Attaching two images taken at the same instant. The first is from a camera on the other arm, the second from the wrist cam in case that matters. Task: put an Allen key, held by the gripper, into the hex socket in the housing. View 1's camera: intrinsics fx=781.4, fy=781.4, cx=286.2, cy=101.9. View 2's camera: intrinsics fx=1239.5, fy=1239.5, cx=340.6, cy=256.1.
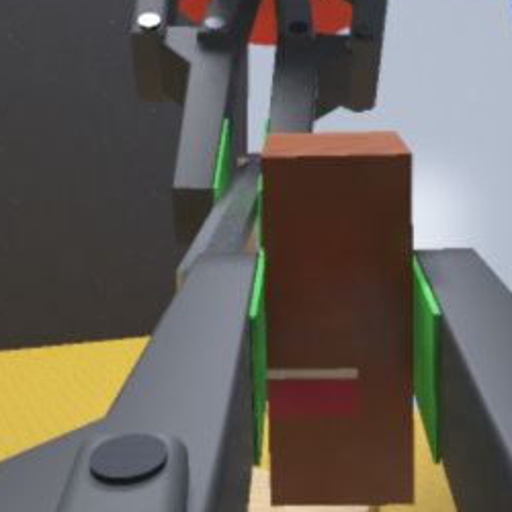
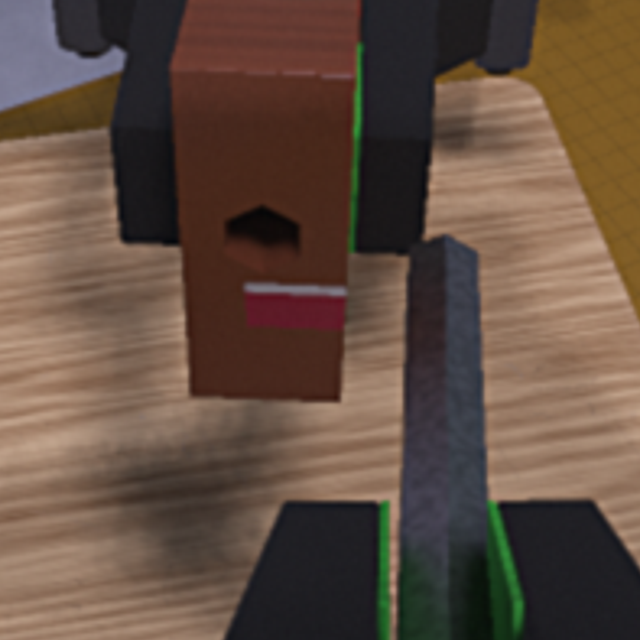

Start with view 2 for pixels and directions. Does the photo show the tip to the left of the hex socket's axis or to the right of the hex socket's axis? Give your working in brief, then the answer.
Tip at [441, 261], hex socket at [262, 239]
Gap along the axis ≈ 0.3 mm
Pushed straight in, it lands at [441, 260]
Its miss has a component of 179.9 px to the right
Scale that way ≈ 9.98 px/mm
Offset = 179.9 / 9.98 = 18.0 mm
So: Right
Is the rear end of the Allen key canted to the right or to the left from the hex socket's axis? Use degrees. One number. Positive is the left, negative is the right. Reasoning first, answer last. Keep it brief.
Tip at [441, 261]
30 mm back along its center line: [442, 490]
If it were straight, that would be at [456, 491]
The difference has a component of 13.7 px to the left
At about 12.28 px/mm, that's 13.7 / 12.28 = 1.1 mm
Its rear end leans asin(1.1 / 30) = 2° that way, so its tip points to the right
So: +2
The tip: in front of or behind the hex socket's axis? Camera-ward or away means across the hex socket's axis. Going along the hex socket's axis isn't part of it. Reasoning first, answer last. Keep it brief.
View 2: tip at [441, 261], hex socket at [262, 239]
View 1: tip at [201, 286], hex socket at [335, 272]
Let g be the gap along the axis, d the offset away from view 2's camera, and s the offset to the right in view 2
s ≈ 18.0 mm
In view 2 it looks 0.0 mm out along the axis: 0.61 g + 0.78 d - 0.09 s = 0.0
In view 1 it looks 0.2 mm out along the axis: 0.33 g - 0.94 d + 0.11 s = 0.2
Solving: g = 0.2 mm, d = 2.0 mm
So: Behind
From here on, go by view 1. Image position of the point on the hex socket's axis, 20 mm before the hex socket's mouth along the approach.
[330, 230]
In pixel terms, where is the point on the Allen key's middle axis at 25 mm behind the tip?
[226, 232]
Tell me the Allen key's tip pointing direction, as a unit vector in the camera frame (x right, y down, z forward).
[-0.06, 0.12, -0.99]
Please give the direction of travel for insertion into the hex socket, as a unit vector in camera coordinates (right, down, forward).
[-0.02, 0.12, -0.99]
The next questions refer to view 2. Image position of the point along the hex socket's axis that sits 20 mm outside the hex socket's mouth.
[245, 379]
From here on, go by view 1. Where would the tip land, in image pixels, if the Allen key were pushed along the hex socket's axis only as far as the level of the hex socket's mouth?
[201, 286]
